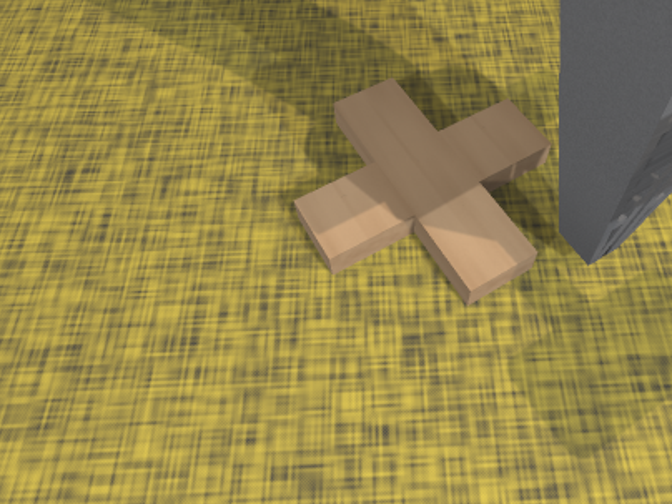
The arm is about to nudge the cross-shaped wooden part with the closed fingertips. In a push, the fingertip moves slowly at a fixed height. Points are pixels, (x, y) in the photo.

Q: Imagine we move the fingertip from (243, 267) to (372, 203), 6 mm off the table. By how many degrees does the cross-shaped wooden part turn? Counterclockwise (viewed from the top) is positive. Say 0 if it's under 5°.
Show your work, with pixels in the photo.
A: In the photo, it goes mostly right.
The center of mass is at (426, 180).
The push's line passes through the center of mass.
Pushing right, through the center of mass, slides it with almost no turn.
Answer: 0
